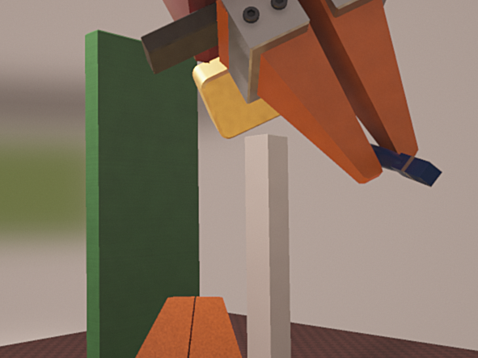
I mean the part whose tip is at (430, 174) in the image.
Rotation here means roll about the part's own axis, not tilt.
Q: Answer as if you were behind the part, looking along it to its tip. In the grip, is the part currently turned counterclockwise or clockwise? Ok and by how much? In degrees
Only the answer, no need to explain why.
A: 29.7° clockwise
